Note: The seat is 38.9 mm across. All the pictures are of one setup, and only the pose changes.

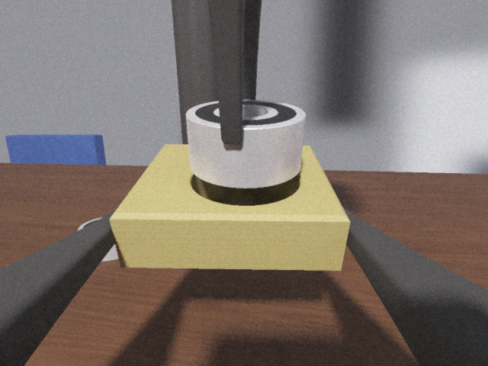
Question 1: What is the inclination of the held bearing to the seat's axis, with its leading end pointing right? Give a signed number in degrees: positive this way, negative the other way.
0.0

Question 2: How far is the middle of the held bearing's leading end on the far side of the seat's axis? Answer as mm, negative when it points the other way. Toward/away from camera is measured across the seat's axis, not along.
0.0
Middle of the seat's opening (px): [245, 177]
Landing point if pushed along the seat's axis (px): [245, 177]
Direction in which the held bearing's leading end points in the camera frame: [0.00, 0.89, 0.45]
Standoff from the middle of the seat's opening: 5.7 mm

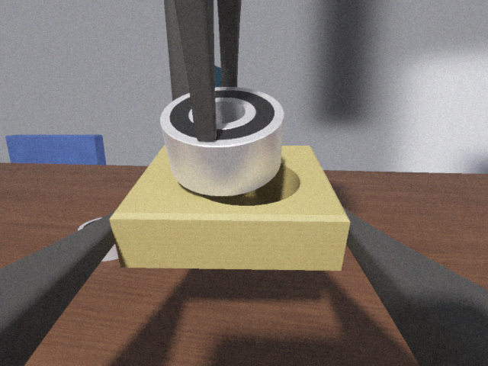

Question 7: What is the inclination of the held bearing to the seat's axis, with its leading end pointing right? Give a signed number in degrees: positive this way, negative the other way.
1.9

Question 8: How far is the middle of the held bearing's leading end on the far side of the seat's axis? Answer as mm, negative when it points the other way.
0.9
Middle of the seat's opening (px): [245, 177]
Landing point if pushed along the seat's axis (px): [226, 176]
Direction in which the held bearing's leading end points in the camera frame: [0.02, 0.76, 0.65]
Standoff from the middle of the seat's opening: 6.9 mm

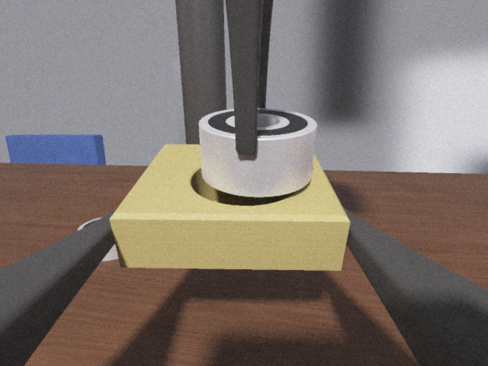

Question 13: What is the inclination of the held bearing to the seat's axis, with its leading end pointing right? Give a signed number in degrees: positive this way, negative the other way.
-0.1
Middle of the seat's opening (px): [245, 177]
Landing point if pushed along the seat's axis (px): [256, 177]
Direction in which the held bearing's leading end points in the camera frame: [-0.01, 0.90, 0.44]
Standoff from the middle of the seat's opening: 2.6 mm

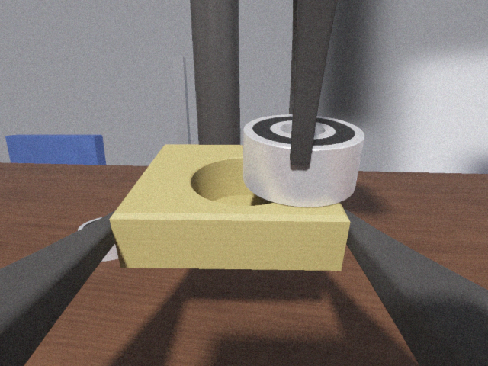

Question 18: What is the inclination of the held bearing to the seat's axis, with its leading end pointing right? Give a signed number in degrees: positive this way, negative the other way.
0.0

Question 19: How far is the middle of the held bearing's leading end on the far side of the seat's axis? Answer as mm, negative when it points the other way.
-0.3
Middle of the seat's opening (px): [245, 177]
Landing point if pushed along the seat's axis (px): [297, 180]
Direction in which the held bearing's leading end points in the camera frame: [0.00, 0.89, 0.45]
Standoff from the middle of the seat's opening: 0.6 mm

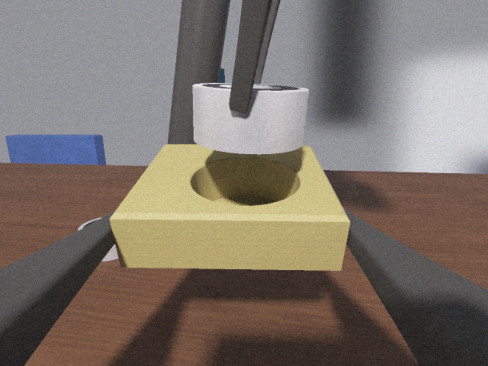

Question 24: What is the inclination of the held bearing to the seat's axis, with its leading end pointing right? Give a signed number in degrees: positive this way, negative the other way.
-1.7

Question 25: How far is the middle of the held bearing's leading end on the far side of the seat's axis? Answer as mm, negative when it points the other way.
5.1
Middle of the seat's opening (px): [245, 177]
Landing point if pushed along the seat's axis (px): [248, 171]
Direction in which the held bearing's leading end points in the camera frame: [-0.04, 0.93, 0.36]
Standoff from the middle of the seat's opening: 12.4 mm
